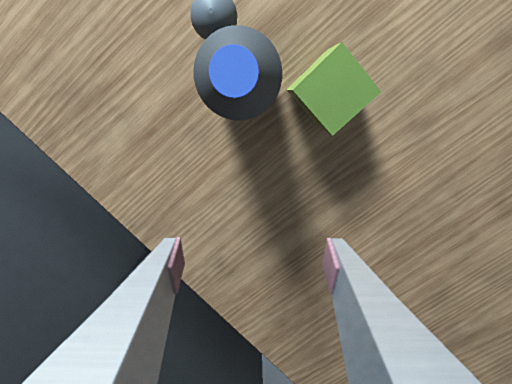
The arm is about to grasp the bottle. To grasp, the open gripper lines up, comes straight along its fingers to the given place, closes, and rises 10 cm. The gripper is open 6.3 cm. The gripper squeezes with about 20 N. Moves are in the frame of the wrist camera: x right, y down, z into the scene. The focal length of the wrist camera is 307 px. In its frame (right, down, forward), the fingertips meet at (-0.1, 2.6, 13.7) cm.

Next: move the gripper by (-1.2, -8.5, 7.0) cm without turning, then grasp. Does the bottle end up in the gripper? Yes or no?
No
